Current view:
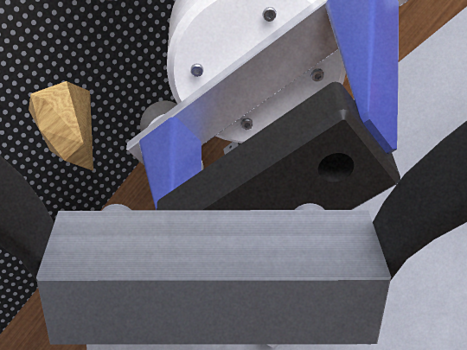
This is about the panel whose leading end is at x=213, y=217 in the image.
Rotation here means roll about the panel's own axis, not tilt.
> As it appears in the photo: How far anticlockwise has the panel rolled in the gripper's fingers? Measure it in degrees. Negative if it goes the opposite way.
0

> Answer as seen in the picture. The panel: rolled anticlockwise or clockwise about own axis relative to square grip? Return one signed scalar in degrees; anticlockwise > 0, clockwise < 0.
0

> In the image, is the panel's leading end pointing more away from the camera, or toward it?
away

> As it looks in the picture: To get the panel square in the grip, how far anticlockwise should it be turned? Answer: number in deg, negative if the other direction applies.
0
